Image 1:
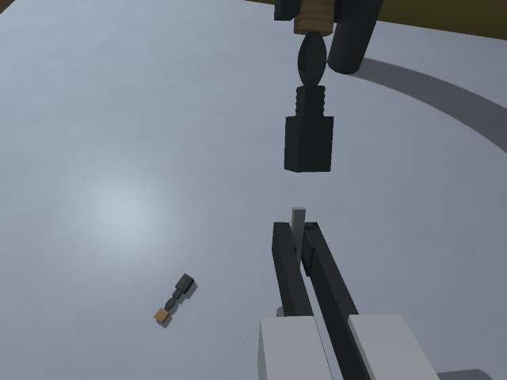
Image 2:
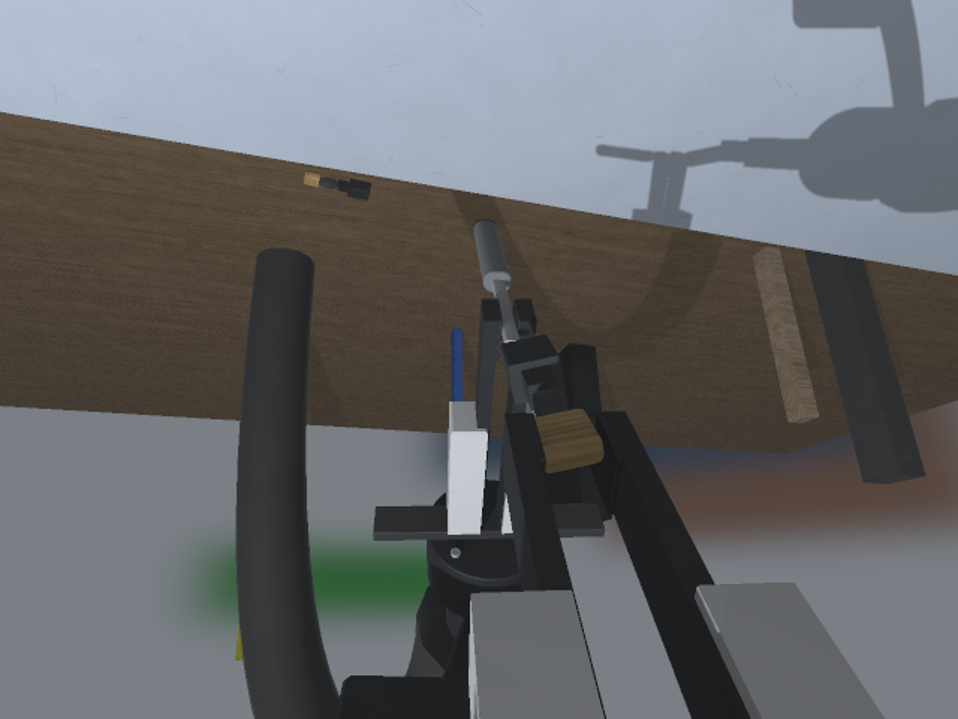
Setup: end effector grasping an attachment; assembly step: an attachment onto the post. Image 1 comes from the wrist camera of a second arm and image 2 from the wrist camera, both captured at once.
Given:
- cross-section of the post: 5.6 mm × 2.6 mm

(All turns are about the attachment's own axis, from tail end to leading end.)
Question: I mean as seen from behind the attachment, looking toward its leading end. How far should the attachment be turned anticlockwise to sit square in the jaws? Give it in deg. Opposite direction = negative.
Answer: -12.0
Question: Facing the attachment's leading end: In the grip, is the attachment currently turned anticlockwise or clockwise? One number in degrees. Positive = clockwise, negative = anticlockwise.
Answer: +12.0
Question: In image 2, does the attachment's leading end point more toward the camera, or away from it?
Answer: away
